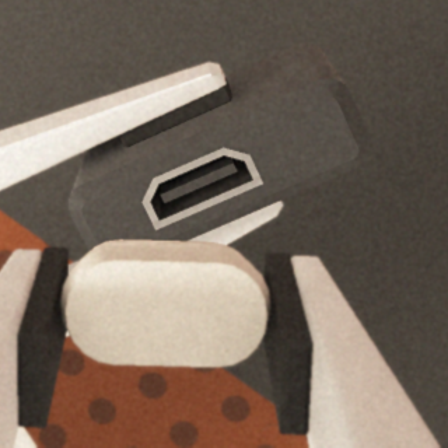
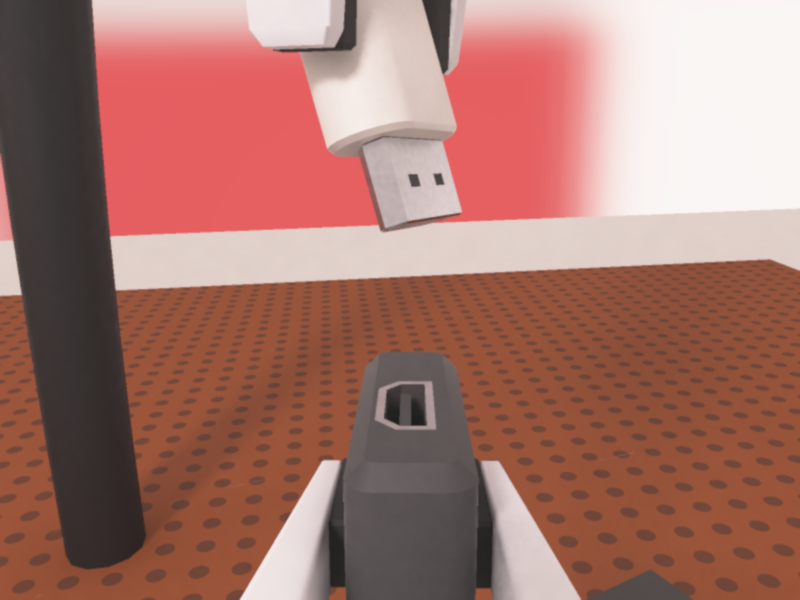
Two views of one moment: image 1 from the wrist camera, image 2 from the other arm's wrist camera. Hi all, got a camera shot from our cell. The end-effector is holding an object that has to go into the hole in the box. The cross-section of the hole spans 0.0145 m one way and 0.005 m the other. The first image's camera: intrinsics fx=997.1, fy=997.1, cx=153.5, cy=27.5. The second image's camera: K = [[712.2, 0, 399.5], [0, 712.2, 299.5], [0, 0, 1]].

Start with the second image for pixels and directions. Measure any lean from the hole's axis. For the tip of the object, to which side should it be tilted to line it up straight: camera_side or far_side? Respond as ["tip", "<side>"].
["tip", "far_side"]

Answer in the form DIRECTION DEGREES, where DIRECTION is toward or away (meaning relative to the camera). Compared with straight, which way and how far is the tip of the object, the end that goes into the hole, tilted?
toward 9

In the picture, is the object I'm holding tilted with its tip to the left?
No

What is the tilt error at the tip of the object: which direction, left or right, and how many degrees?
Right, 16°

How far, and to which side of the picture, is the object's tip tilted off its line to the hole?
16° to the right

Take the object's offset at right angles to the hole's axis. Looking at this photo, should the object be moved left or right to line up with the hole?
It should be moved left.

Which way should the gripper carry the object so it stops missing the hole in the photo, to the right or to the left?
It should carry it to the left.

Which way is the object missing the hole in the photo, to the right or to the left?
It's missing it to the right.

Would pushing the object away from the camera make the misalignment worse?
No

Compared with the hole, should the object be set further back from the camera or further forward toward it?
Further back
